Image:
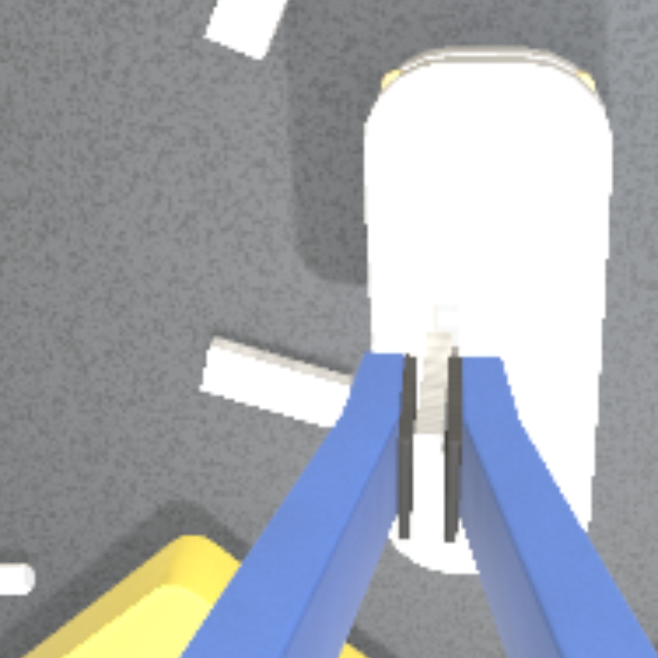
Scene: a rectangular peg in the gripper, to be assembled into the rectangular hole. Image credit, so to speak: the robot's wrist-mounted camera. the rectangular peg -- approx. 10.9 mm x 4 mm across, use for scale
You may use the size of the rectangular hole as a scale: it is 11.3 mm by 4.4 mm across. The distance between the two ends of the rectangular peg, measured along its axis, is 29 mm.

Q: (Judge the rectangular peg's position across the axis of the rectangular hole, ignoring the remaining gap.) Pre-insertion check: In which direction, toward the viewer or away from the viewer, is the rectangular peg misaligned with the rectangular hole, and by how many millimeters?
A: Toward the viewer, 5.7 mm
